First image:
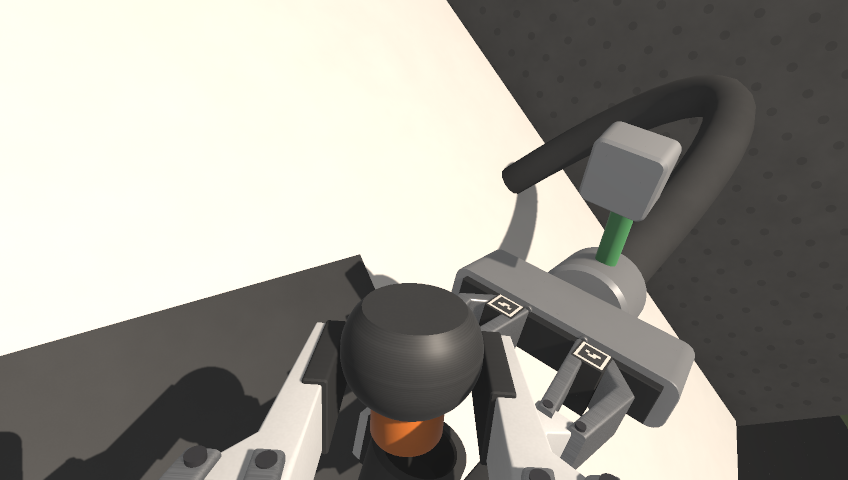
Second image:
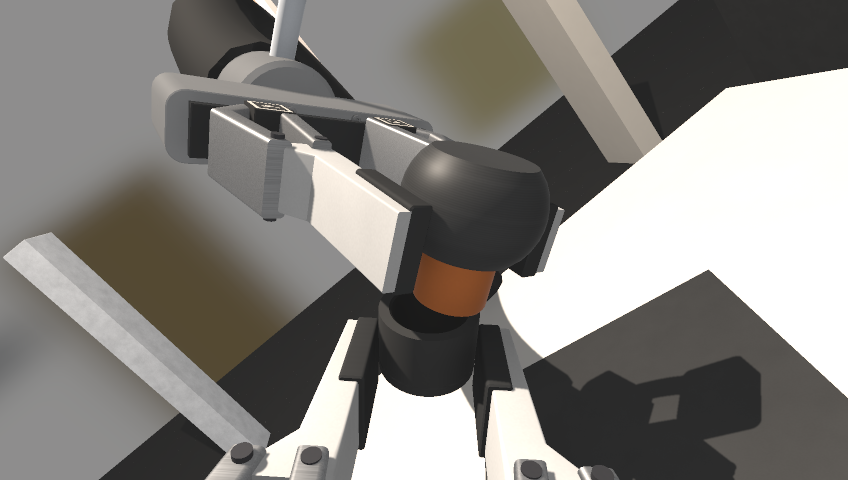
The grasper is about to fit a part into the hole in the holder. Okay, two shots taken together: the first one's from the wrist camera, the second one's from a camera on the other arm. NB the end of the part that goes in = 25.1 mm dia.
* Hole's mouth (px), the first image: (419, 445)
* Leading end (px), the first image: (406, 429)
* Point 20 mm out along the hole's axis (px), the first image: (436, 400)
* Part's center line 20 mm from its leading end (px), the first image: (409, 382)
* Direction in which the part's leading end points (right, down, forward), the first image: [-0.07, 0.93, 0.35]
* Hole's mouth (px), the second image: (429, 307)
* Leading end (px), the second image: (448, 296)
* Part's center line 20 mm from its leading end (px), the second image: (462, 242)
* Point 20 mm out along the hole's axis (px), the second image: (432, 255)
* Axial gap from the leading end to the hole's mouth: 3 mm
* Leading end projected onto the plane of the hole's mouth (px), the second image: (447, 305)
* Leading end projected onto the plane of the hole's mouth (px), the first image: (403, 436)
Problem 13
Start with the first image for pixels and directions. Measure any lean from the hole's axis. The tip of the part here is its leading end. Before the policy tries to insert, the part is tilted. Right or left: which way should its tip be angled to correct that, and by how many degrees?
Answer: Left, 12 degrees
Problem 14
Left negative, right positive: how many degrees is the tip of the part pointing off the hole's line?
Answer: 12°
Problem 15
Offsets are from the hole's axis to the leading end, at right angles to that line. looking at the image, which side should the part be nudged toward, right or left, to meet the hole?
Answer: right
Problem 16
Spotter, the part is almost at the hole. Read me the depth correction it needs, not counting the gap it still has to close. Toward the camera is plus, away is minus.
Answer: +1 mm
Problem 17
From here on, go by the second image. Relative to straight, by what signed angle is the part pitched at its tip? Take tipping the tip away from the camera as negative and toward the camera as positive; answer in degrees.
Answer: +7°
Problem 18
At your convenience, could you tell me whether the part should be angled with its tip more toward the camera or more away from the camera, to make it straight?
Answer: Away
